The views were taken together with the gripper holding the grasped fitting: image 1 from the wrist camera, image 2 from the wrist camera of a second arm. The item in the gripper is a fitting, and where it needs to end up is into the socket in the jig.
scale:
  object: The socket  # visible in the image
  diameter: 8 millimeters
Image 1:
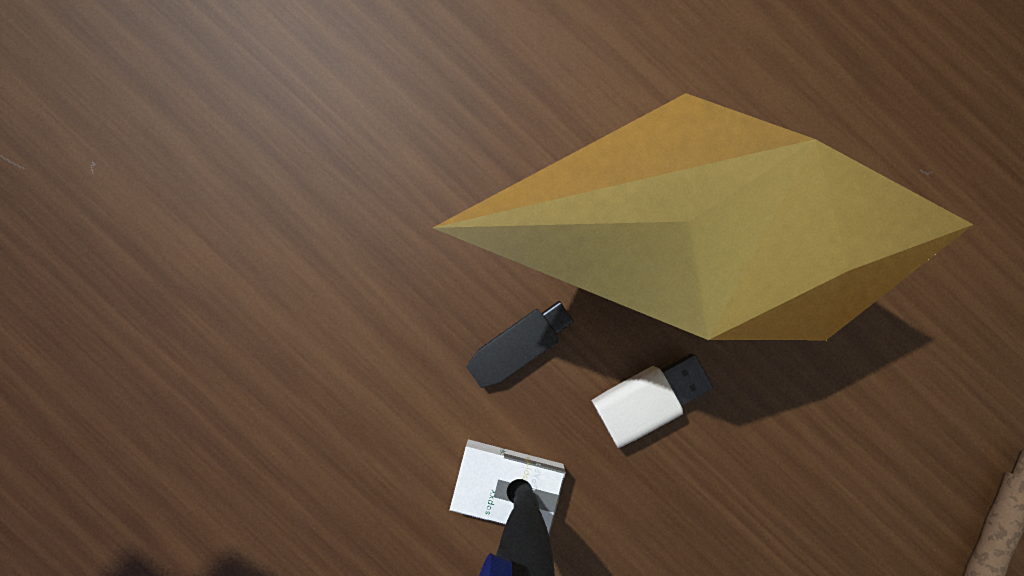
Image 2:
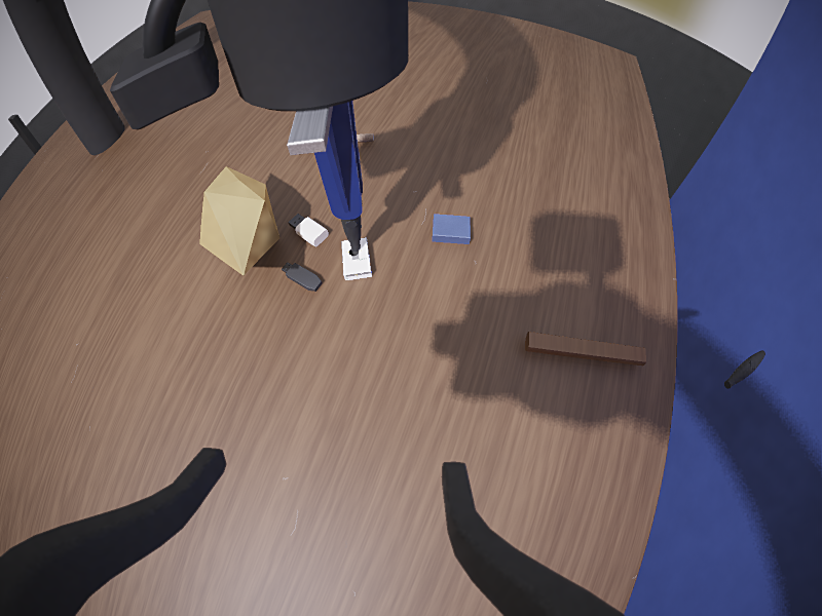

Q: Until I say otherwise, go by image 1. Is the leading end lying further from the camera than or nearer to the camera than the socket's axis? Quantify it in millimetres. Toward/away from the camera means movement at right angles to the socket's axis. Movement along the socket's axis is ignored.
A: Further, 2.5 mm
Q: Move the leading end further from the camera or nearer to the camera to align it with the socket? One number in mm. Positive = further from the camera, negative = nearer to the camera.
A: -2.5
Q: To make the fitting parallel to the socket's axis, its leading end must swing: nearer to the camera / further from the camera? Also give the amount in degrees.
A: Further, 1 degree
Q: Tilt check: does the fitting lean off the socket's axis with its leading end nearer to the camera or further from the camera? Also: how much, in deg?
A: Nearer, 1 degree
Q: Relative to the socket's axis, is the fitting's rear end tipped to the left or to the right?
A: Left
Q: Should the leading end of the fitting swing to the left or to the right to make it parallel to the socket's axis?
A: Left
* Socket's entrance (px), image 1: [519, 491]
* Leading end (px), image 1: [526, 501]
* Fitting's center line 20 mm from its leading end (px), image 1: [525, 533]
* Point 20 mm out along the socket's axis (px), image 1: [520, 519]
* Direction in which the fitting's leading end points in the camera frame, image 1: [0.04, -0.02, 1.00]
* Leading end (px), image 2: [355, 247]
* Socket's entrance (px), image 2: [354, 251]
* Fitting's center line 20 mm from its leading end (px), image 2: [353, 232]
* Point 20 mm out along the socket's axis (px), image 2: [350, 236]
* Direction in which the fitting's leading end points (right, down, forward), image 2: [-0.03, 0.41, 0.91]
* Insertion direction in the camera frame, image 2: [0.01, 0.43, 0.90]
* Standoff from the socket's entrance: 1.4 mm
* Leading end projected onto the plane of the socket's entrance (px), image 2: [356, 248]
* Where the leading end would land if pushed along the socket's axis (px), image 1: [526, 500]
